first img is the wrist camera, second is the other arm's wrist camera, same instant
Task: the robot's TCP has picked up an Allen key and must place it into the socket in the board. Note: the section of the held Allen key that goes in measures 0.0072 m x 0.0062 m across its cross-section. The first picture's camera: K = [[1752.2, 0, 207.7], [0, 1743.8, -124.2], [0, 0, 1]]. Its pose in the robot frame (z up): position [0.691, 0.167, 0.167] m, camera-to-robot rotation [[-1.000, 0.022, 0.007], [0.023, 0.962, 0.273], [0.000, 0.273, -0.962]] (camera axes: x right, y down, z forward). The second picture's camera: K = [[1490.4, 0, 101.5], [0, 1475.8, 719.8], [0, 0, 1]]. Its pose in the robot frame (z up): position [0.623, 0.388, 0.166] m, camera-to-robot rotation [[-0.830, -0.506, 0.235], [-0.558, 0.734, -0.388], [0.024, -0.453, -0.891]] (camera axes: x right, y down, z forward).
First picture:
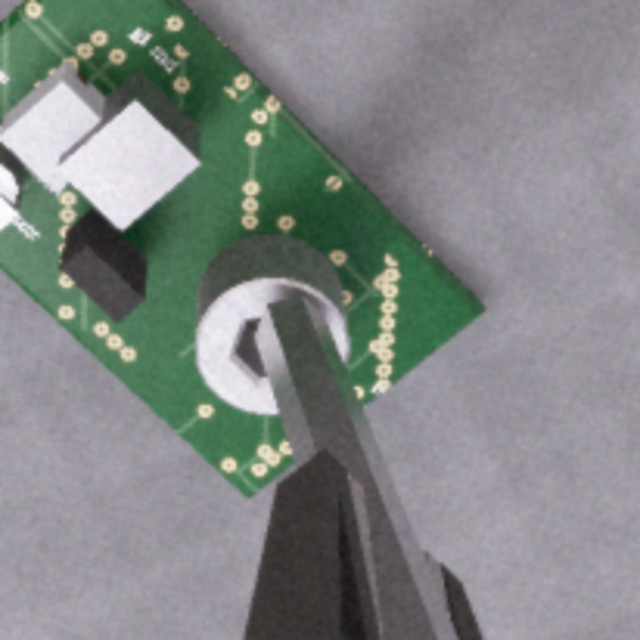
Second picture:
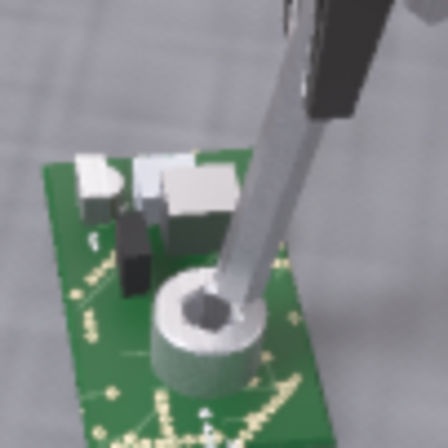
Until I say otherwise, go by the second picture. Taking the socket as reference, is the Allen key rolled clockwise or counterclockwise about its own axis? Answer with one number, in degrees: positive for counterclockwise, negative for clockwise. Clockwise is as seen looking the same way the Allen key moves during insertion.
-1
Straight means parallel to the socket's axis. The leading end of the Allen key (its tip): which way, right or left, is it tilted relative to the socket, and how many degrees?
Left, 8°
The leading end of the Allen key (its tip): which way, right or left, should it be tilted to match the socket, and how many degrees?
Right, 8°
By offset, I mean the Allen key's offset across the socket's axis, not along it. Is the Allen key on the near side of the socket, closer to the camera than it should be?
No
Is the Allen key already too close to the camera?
No
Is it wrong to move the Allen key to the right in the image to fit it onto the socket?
Yes
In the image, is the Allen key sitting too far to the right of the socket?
Yes
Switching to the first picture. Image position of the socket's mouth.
(272, 349)
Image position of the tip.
(289, 325)
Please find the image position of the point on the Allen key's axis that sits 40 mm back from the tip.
(375, 562)
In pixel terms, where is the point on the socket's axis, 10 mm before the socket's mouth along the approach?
(276, 405)
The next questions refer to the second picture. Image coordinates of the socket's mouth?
(210, 308)
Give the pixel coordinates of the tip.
(236, 288)
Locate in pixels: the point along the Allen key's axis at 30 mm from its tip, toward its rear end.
(298, 111)
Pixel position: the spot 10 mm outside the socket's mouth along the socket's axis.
(217, 254)
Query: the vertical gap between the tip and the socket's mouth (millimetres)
1.7 mm
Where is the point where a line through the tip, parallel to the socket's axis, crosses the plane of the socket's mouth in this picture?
(235, 297)
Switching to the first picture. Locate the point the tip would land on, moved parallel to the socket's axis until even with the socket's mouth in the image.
(288, 316)
